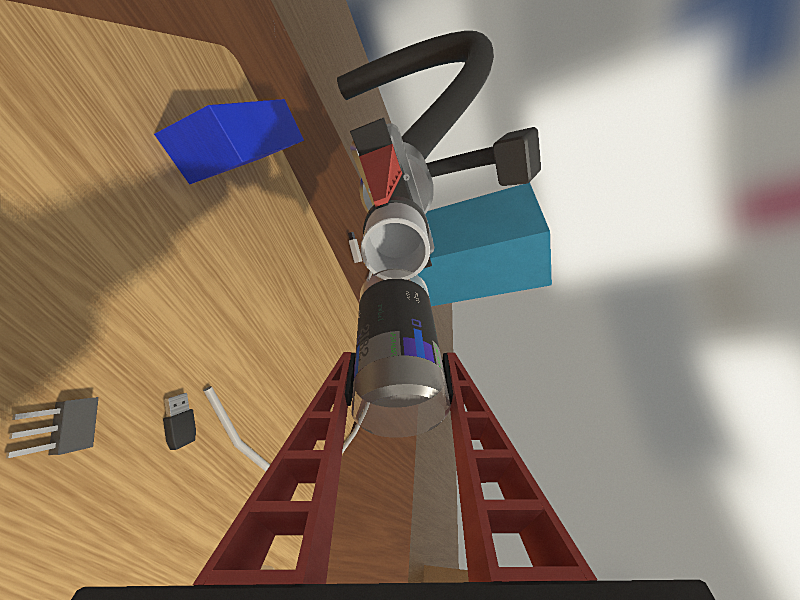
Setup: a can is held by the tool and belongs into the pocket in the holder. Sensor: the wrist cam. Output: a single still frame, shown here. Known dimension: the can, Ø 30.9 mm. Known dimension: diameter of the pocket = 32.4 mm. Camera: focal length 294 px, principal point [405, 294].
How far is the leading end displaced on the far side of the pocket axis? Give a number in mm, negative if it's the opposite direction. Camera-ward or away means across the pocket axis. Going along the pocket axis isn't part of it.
+6
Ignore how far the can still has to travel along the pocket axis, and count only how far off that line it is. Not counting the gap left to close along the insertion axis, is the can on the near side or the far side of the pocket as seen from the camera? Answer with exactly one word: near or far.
far
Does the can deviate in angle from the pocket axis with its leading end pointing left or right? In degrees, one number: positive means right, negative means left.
-3
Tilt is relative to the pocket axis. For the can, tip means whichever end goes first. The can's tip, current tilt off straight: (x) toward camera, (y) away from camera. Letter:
x
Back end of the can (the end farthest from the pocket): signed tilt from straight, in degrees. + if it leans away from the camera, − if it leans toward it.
7°
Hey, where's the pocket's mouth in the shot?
[395, 252]
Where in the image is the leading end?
[394, 293]
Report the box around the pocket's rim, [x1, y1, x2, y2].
[365, 222, 425, 278]
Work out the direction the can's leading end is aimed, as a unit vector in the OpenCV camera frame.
[-0.07, -0.65, 0.76]
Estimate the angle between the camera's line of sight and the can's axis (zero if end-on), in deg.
40
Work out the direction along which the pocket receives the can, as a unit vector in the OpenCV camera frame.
[-0.02, -0.56, 0.83]
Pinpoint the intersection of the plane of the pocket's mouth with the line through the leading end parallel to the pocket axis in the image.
[395, 262]
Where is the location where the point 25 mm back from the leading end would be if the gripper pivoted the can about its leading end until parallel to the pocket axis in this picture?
[393, 328]
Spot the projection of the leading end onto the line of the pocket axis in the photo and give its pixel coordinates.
[394, 281]
